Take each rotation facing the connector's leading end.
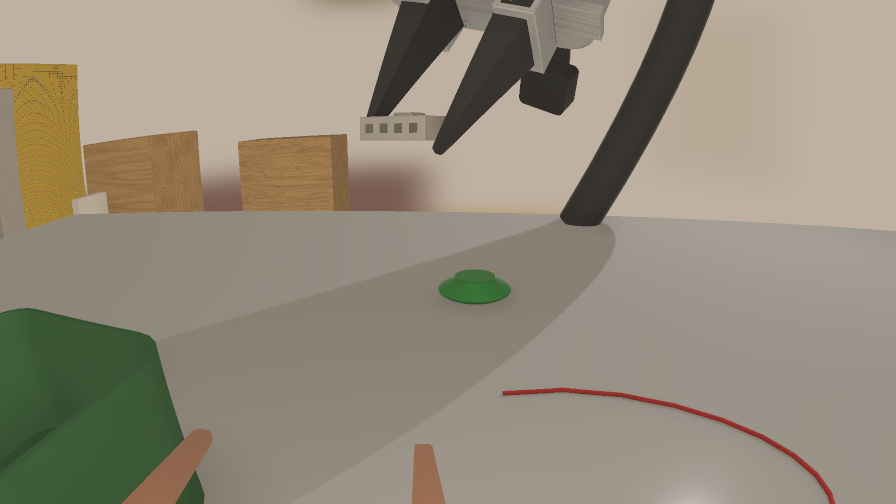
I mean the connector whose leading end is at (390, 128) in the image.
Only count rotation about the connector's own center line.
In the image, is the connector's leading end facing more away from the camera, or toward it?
Toward
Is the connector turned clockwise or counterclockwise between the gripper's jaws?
Counterclockwise
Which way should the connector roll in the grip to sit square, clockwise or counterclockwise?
Clockwise
